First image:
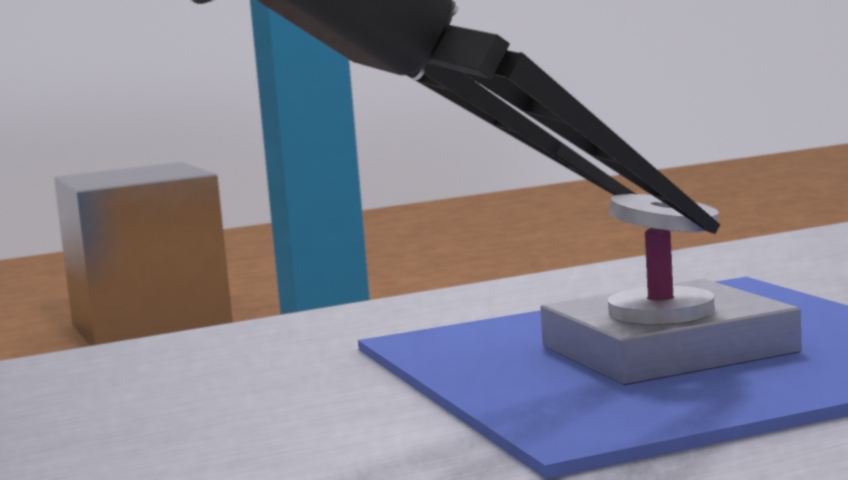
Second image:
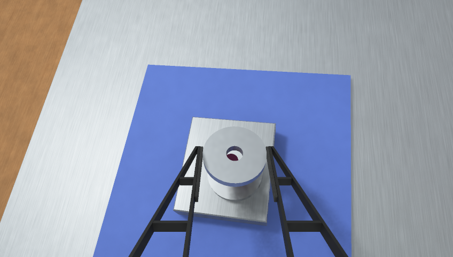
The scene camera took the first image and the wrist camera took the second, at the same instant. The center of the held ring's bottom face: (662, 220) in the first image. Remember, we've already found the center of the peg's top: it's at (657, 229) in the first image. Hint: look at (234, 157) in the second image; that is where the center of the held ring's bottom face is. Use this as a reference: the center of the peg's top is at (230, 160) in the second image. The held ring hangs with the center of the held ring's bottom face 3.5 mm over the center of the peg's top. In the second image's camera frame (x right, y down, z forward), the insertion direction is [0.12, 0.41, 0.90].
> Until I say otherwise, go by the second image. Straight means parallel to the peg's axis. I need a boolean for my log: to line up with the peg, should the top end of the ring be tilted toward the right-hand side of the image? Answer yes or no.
no
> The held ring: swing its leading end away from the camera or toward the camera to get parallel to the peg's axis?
Away
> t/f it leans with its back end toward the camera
false
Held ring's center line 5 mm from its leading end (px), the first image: (664, 206)
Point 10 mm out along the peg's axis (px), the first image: (656, 201)
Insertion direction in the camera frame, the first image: [0.08, 0.98, 0.18]
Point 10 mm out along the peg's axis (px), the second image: (228, 154)
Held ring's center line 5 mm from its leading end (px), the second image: (234, 153)
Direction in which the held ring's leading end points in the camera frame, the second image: [0.00, 0.53, 0.85]
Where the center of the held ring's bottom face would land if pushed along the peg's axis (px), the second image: (235, 159)
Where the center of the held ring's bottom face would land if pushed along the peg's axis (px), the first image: (662, 229)
